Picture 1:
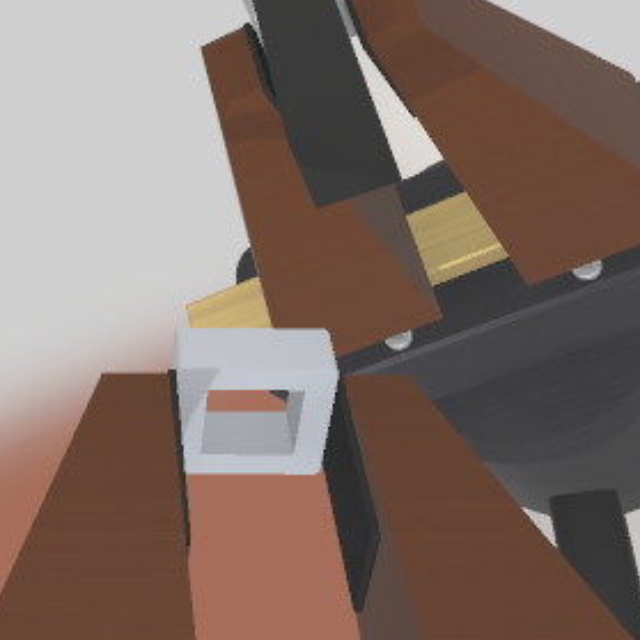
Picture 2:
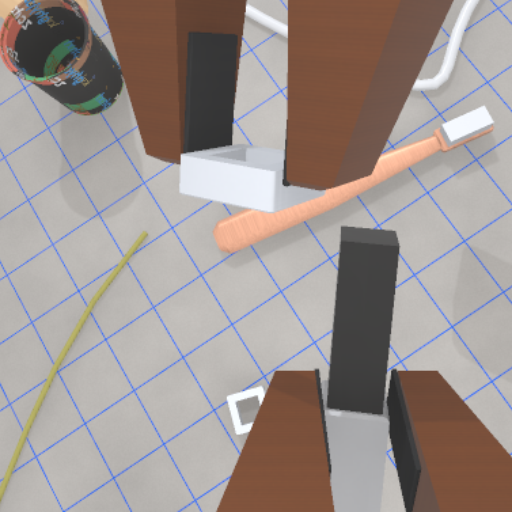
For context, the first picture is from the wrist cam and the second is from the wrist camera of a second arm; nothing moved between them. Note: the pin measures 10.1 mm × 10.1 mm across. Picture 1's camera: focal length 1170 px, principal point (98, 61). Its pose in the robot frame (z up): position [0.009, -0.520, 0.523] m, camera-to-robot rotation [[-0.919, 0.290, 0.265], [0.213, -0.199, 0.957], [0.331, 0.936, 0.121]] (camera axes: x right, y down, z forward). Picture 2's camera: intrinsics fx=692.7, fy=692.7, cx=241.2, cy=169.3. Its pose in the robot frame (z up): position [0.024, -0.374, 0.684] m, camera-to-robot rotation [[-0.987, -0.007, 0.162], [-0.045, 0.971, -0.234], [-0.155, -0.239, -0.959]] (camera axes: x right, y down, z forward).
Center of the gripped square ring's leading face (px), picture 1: (245, 380)
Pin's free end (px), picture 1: (346, 162)
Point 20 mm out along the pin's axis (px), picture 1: (385, 290)
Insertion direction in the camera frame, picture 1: [-0.01, -0.54, 0.84]
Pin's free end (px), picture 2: (369, 235)
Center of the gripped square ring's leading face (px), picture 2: (253, 194)
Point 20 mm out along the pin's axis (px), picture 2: (379, 125)
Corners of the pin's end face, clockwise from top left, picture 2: (341, 225), (395, 230), (399, 246), (340, 240)
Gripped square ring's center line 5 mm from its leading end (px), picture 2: (255, 163)
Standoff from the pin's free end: 10 mm
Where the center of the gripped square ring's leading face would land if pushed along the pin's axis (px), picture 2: (250, 253)
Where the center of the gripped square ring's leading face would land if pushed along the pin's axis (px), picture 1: (235, 318)
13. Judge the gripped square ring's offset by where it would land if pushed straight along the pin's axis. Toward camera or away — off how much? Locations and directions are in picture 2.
17 mm toward the camera.
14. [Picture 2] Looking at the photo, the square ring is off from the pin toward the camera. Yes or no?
Yes
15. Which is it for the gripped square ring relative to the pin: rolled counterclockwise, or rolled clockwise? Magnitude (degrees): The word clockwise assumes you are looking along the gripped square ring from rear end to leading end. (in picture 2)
Clockwise, 25.2 deg
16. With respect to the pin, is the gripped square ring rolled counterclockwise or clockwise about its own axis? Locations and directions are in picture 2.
Clockwise
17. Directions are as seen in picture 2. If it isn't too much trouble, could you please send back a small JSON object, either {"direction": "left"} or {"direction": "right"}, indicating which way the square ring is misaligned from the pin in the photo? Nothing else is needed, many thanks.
{"direction": "left"}
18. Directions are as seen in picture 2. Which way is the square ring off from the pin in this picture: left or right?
left
